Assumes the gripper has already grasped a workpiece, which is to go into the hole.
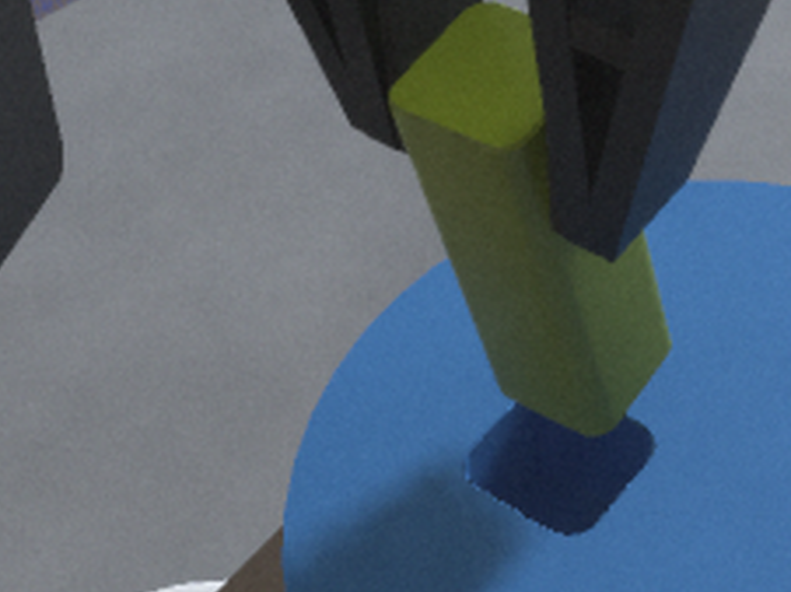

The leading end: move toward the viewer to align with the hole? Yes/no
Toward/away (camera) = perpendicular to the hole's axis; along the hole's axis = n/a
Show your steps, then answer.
Leading end at (585, 364), hole at (560, 454)
Gap along the axis ≈ 7.6 mm
Pushed straight in, it lands at (584, 429)
Its miss has a component of 24.9 px away from the viewer
Scale that way ≈ 11.16 px/mm
Offset = 24.9 / 11.16 = 2.2 mm
Final answer: Yes
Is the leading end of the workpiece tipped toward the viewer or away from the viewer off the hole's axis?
Away
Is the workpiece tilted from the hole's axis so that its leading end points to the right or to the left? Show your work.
Leading end at (585, 364)
30 mm back along its center line: (494, 74)
If it were straight, that would be at (593, 44)
The difference has a component of 97.8 px to the left
At about 17.15 px/mm, that's 97.8 / 17.15 = 5.7 mm
Its rear end leans asin(5.7 / 30) = 11° that way, so its leading end points to the right
Final answer: Right
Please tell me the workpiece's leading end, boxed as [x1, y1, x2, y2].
[488, 287, 681, 446]
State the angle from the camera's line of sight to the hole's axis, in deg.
36
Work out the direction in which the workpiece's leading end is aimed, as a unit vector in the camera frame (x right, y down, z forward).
[0.09, 0.67, 0.74]
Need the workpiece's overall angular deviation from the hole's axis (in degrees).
12
